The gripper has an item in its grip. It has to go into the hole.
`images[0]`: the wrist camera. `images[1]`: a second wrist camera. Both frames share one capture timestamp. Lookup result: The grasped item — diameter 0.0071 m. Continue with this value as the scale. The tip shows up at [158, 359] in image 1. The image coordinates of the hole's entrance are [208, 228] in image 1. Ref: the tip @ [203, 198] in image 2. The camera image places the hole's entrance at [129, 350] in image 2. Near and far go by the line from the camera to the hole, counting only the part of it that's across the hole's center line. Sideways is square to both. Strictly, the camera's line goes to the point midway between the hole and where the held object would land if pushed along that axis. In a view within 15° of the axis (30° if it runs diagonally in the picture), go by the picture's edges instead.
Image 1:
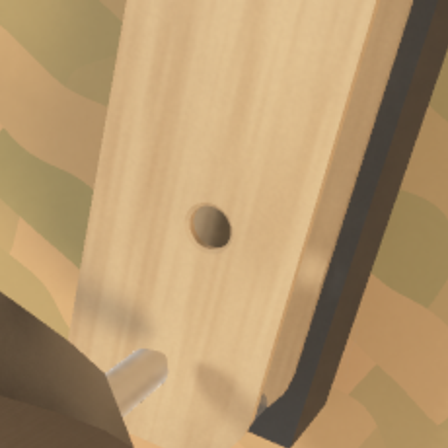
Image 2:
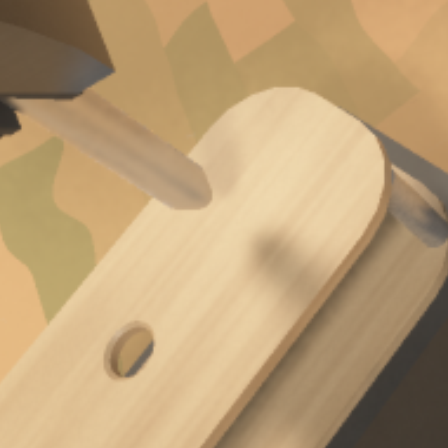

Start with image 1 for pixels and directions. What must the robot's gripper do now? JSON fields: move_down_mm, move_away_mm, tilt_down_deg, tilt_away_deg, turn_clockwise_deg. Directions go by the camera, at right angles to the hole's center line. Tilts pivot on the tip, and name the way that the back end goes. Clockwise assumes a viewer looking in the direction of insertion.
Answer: {"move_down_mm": -14.0, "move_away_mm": -18.6, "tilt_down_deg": -1, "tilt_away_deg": 3, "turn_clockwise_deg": 0}
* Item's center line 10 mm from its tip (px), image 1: [133, 380]
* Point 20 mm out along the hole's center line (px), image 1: [153, 257]
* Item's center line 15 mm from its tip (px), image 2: [131, 151]
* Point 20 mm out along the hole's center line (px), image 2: [29, 302]
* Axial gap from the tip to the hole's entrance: 8 mm
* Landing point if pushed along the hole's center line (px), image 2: [234, 220]
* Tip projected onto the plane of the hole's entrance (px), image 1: [178, 345]
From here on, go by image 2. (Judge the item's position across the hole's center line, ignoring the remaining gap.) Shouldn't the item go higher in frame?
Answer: No
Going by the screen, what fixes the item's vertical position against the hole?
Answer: Bring it lower
